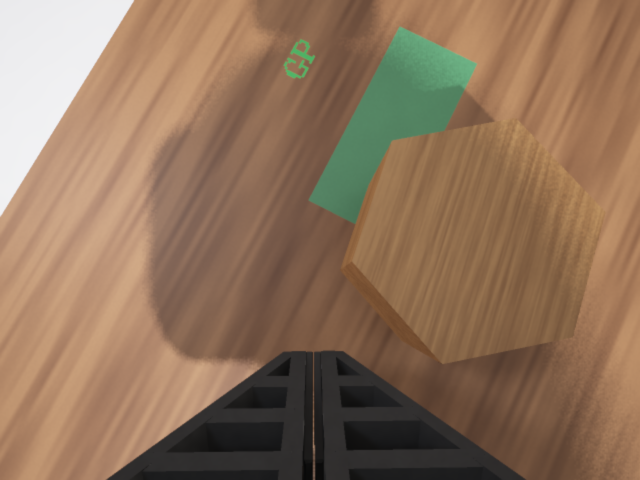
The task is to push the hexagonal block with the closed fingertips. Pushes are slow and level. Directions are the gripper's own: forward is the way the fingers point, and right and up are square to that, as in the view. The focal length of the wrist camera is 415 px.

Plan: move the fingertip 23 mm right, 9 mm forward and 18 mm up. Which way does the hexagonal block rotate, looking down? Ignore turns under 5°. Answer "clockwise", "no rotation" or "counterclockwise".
no rotation
